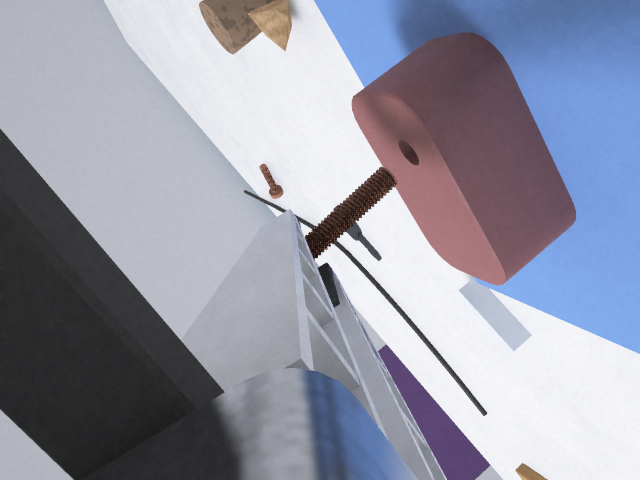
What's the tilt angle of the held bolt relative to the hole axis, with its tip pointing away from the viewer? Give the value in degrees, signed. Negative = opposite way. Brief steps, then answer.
If it were straight, the held bolt would be seen about 71° from end-on
It's seen about 71° from end-on
Its rear end leans 71 - 71 = 0°
Answer: 0
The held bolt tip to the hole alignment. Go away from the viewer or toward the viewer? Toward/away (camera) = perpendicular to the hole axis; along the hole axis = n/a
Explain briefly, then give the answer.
Tip at (389, 175), hole at (408, 153)
Gap along the axis ≈ 8.3 mm
Pushed straight in, it lands at (415, 155)
Its miss has a component of 4.1 px toward the viewer
Scale that way ≈ 1.56 px/mm
Offset = 4.1 / 1.56 = 2.6 mm
Answer: away
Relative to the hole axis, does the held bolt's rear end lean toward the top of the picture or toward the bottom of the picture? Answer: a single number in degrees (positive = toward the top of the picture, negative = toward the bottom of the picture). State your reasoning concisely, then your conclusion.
Tip at (389, 175)
20 mm back along its center line: (327, 232)
If it were straight, that would be at (323, 227)
The difference has a component of 6.5 px toward the bottom of the picture
At about 4.35 px/mm, that's 6.5 / 4.35 = 1.5 mm
Its rear end leans asin(1.5 / 20) = 4° that way, so its tip points toward the top of the picture
Answer: -4
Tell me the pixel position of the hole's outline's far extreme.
(404, 156)
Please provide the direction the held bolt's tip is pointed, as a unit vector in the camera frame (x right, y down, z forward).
[0.73, -0.67, 0.17]
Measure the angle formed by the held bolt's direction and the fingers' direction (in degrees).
71°
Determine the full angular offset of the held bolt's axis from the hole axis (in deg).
4°
